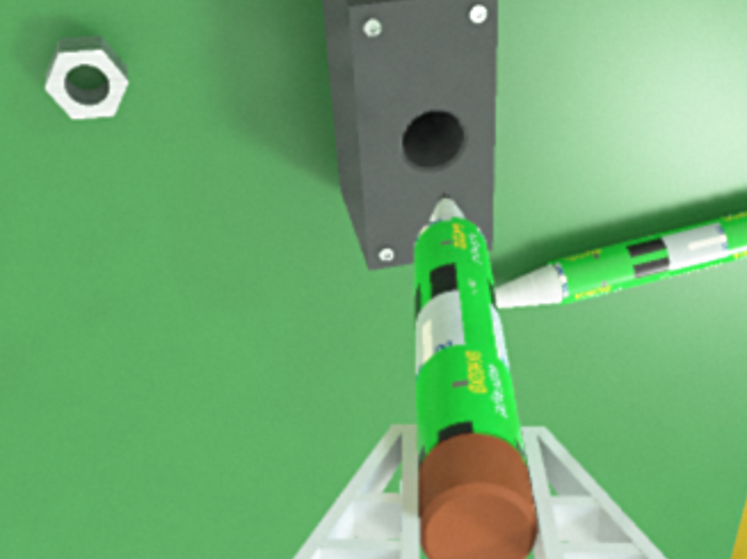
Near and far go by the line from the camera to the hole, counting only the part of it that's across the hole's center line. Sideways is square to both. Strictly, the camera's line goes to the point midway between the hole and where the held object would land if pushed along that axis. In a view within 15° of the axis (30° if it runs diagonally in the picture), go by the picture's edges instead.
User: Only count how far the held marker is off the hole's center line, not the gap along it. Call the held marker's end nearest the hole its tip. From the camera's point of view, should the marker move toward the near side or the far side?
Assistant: Toward the near side.
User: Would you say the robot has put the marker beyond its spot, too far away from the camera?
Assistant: Yes
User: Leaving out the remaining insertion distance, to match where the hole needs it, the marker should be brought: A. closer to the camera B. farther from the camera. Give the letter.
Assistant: A
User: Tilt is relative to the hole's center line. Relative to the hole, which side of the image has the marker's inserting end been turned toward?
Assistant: Right
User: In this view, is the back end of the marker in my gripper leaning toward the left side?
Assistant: Yes
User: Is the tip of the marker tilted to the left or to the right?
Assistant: The tip is tilted to the right.
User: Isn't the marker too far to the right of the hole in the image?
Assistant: No
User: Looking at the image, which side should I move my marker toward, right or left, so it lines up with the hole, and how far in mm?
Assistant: Right, 3.9 mm
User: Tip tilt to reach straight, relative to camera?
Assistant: 17° toward the camera.
